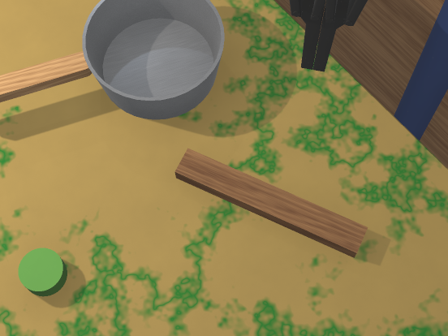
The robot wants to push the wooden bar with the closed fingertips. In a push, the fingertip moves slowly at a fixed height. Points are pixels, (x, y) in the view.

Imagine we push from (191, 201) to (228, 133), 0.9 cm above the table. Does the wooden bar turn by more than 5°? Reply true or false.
true
